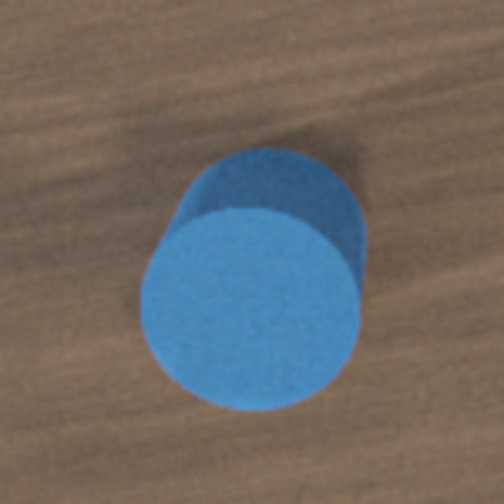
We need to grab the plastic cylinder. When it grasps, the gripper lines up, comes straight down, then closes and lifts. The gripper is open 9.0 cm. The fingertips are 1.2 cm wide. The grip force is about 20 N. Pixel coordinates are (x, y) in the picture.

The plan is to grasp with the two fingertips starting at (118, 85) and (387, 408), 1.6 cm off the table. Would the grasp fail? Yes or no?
No
